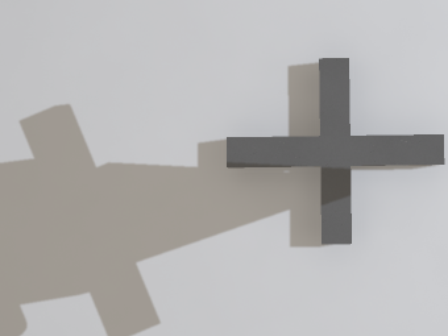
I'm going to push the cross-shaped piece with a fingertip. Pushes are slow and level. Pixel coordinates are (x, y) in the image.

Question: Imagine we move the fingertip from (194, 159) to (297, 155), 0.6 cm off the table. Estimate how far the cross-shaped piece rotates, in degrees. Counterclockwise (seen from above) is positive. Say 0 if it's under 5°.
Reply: 0
